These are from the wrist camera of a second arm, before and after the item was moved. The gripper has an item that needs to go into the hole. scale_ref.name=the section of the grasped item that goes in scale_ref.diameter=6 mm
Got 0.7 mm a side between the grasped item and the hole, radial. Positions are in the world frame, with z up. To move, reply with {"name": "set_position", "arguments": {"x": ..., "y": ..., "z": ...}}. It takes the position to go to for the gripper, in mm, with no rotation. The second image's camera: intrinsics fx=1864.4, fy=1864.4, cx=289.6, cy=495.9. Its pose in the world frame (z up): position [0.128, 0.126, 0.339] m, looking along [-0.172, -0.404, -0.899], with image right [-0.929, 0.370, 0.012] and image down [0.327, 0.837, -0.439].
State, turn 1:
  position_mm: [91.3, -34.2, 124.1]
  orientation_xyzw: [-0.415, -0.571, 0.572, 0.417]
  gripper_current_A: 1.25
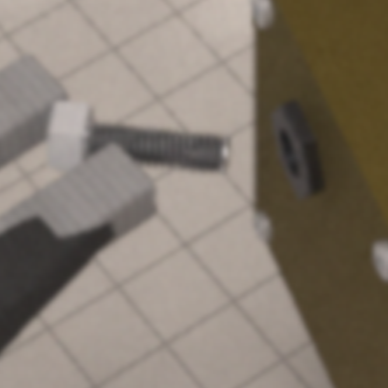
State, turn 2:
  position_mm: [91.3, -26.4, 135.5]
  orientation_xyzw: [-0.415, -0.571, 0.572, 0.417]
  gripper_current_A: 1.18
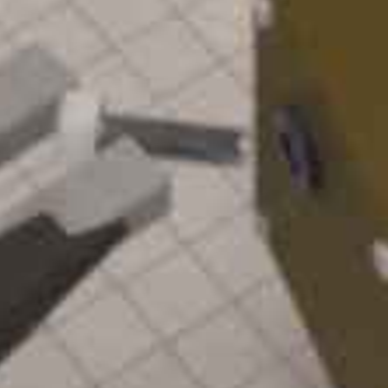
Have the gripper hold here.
{"name": "set_position", "arguments": {"x": 91.3, "y": -26.4, "z": 135.5}}
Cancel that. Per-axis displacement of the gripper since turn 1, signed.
[0.0, 7.8, 11.4]
